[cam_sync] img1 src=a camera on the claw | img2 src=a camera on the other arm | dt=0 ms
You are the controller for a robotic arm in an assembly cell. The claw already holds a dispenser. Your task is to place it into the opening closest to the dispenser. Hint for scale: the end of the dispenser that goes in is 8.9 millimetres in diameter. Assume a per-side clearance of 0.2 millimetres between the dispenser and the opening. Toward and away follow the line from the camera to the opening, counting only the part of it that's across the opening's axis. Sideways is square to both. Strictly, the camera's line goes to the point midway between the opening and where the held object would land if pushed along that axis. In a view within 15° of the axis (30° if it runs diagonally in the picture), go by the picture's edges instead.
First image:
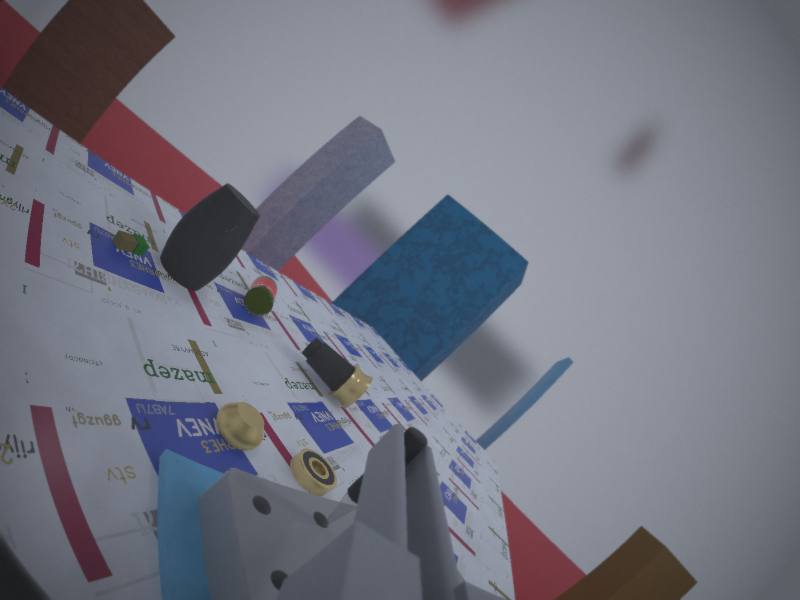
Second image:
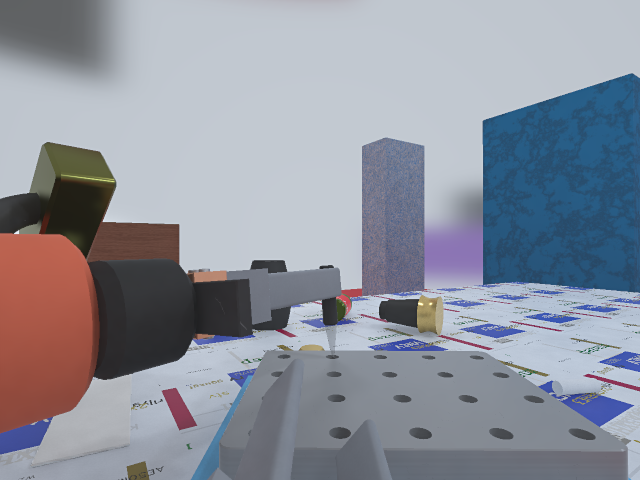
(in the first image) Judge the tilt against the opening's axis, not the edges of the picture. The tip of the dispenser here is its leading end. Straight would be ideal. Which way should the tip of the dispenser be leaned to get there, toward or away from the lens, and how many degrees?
Toward the lens, 2°

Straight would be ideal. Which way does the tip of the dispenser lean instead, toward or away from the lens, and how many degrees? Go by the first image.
Away from the lens, 2°

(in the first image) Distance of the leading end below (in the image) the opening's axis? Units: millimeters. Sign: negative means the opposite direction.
+2.9

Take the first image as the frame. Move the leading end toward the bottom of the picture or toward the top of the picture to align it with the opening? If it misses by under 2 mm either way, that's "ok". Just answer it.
up

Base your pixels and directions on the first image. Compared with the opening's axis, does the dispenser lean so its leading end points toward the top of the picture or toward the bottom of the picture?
down

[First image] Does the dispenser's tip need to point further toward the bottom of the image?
No

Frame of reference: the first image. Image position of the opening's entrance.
(321, 519)

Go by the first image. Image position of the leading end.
(324, 524)

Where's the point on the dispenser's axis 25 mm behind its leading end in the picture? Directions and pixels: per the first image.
(358, 494)

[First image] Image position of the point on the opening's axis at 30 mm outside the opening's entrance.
(366, 486)

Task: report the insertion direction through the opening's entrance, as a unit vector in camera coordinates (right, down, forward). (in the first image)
[-0.73, 0.69, 0.00]

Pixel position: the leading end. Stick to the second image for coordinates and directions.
(333, 357)

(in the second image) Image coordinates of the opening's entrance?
(332, 356)

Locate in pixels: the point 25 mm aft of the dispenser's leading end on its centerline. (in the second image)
(330, 321)

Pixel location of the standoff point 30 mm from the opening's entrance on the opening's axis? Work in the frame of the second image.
(332, 314)

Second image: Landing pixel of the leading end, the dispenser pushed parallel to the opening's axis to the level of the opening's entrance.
(333, 358)

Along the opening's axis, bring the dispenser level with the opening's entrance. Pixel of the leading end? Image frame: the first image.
(323, 525)

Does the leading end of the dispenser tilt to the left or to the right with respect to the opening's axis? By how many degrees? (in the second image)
5° right

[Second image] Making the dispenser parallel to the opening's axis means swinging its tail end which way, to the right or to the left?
right
